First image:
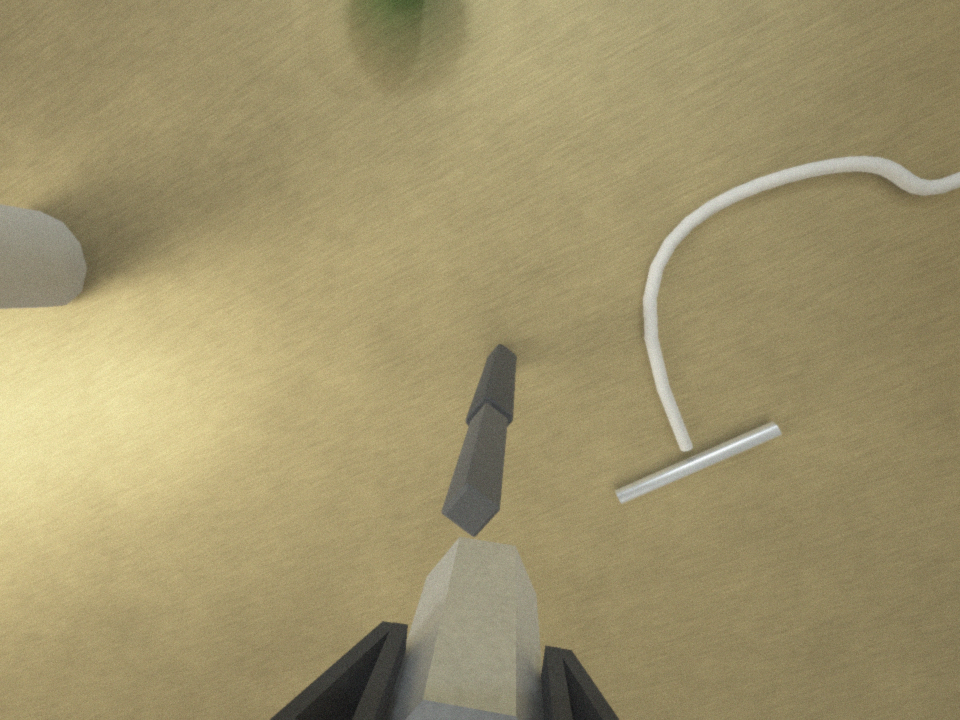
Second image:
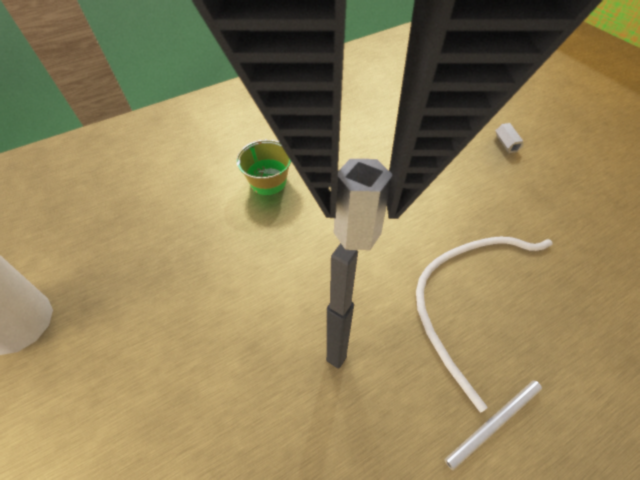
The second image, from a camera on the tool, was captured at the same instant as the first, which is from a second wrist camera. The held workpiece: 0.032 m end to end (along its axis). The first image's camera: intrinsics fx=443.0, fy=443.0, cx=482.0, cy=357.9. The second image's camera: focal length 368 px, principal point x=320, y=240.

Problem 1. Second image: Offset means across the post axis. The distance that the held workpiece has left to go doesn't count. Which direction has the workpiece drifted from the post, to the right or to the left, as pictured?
It has drifted to the right.
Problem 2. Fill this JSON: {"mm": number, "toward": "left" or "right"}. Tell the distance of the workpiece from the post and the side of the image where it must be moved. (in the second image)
{"mm": 5, "toward": "left"}
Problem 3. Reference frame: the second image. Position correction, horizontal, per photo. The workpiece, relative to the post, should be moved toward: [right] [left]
Left
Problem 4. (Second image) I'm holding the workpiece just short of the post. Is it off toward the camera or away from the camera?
It's off toward the camera.
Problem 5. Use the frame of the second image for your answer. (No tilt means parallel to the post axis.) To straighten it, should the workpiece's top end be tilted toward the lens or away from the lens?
Toward the lens, 5 degrees.
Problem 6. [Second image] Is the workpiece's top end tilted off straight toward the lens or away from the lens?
Away from the lens, 5 degrees.
